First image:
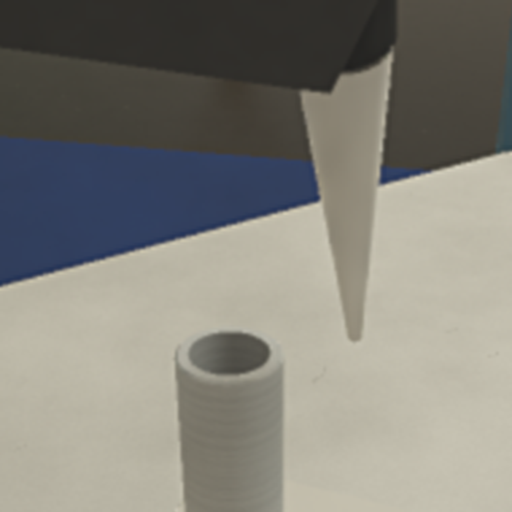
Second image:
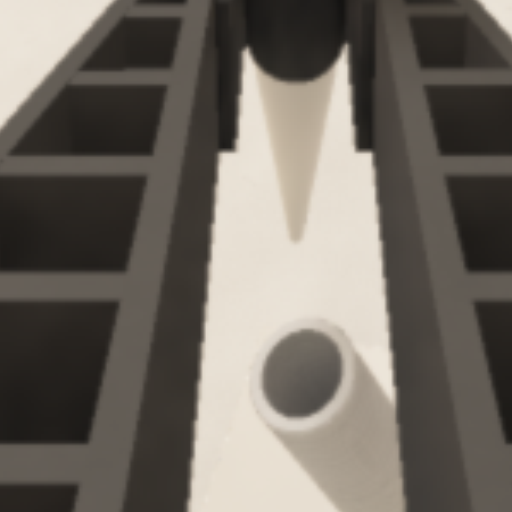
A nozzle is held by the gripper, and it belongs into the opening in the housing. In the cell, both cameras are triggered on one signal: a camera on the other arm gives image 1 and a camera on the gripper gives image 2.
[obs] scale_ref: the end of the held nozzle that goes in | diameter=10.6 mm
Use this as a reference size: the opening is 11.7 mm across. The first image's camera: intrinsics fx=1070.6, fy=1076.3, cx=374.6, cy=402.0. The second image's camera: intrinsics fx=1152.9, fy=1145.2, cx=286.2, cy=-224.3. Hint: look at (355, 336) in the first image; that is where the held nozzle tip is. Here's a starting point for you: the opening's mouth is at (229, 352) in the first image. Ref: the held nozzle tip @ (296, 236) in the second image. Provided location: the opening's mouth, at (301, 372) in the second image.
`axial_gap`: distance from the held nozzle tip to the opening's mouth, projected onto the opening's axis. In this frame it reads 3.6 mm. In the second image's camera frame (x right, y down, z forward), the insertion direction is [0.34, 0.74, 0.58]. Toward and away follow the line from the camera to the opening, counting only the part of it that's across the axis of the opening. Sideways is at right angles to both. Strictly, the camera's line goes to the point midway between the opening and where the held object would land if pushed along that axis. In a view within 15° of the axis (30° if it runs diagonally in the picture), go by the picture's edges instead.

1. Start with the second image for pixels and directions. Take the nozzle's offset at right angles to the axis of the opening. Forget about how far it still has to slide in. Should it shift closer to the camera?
Yes

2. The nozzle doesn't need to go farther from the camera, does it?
No, it doesn't.

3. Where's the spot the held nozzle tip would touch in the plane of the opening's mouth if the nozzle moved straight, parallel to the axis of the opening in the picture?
(304, 248)

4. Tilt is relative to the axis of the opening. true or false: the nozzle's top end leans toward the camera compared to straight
true

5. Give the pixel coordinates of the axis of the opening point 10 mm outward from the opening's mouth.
(276, 338)

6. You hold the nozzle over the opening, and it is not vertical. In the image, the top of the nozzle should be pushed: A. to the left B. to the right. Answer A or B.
A

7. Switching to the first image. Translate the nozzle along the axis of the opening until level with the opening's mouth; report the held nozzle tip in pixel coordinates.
(354, 358)

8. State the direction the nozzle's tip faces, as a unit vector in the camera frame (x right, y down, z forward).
[0.01, 0.59, 0.81]

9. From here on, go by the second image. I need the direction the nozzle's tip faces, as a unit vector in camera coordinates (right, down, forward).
[0.01, 0.74, 0.67]

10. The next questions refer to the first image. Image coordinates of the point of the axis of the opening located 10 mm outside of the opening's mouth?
(227, 290)

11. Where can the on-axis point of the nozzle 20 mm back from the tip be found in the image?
(350, 232)

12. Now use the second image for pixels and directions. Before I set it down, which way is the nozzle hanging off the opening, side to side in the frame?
Right

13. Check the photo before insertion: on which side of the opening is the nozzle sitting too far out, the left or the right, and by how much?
The right, 9.9 mm

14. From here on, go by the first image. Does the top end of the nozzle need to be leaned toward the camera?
No

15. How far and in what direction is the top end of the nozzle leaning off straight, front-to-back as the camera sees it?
19° toward the camera
